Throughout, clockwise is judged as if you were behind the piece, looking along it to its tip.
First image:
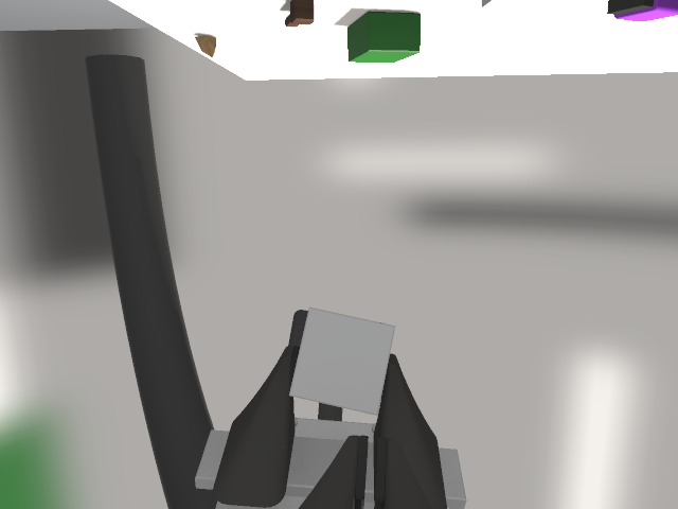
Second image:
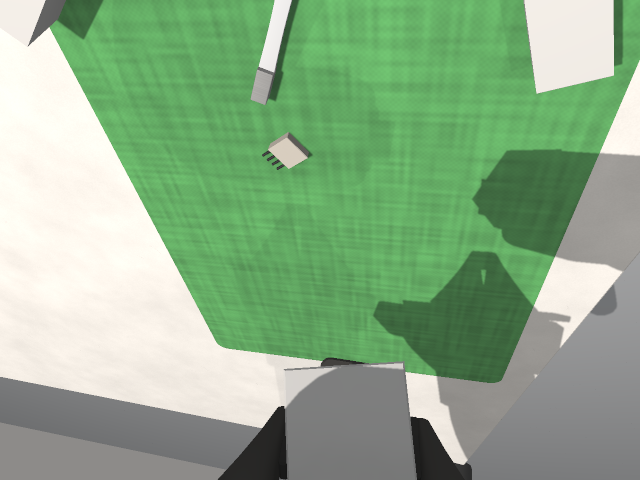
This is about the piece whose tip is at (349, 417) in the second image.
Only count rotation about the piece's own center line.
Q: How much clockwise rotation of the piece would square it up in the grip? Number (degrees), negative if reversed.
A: 8.0
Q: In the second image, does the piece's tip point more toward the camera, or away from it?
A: away
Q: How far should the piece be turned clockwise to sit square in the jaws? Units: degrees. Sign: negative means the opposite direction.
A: 8.0
